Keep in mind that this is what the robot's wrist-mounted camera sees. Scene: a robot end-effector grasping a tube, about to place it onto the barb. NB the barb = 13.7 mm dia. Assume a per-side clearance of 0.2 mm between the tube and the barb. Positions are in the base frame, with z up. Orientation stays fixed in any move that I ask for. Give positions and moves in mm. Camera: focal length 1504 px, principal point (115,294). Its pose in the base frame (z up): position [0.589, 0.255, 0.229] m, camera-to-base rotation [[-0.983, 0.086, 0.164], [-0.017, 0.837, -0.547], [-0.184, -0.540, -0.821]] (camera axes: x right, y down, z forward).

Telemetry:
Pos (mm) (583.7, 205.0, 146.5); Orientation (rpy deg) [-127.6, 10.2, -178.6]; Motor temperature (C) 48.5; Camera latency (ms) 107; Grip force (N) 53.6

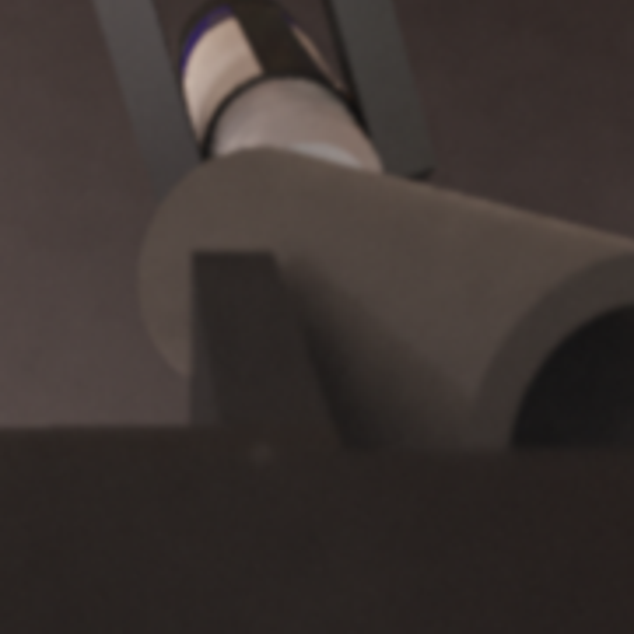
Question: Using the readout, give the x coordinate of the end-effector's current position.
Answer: 583.7
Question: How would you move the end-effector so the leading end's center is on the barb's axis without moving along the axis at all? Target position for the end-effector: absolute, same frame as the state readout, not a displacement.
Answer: (578.1, 203.4, 147.5)
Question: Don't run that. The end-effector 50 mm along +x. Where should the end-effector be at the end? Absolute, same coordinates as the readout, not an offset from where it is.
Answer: (633.7, 205.0, 146.5)
